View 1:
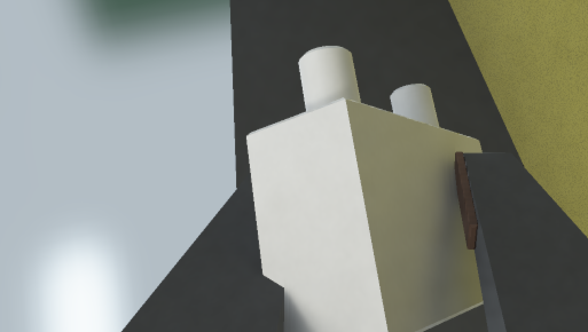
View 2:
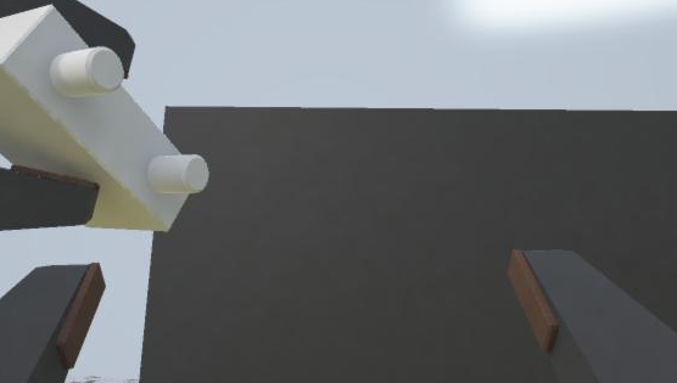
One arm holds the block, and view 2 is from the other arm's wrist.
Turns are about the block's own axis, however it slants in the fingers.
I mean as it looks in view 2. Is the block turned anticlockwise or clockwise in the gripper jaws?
clockwise
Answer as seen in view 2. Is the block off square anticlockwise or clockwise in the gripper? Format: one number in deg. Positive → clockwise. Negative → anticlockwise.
29
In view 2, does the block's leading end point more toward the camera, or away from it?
toward
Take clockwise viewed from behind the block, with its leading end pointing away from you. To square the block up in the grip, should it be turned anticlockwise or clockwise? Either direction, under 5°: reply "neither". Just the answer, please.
clockwise
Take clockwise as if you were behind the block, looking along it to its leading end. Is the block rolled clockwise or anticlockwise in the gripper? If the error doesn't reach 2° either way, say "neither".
anticlockwise
